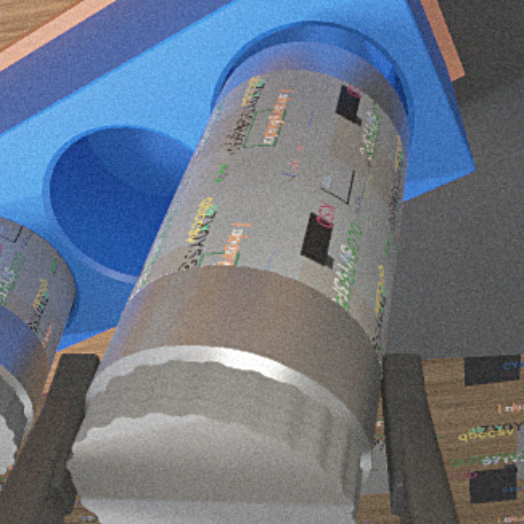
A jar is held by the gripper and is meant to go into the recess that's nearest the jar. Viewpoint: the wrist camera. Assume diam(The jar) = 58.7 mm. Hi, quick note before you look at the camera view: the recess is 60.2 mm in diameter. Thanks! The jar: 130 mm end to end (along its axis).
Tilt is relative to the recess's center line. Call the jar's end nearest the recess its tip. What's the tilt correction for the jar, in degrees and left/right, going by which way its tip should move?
8° left
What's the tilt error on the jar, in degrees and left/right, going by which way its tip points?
8° right
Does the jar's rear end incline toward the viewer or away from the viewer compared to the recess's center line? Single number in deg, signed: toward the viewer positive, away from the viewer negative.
-3
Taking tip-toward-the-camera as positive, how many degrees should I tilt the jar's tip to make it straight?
-3 degrees
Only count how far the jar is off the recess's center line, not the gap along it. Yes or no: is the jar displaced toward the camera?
Yes
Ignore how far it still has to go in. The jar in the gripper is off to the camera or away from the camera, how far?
To the camera, 3 mm.
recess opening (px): [312, 126]
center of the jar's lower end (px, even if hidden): [312, 135]
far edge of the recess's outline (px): [312, 208]
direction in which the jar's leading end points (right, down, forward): [0.15, -0.75, 0.64]
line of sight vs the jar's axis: 32°
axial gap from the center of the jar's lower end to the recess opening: 11 mm
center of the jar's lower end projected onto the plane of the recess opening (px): [312, 117]
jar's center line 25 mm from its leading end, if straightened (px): [312, 180]
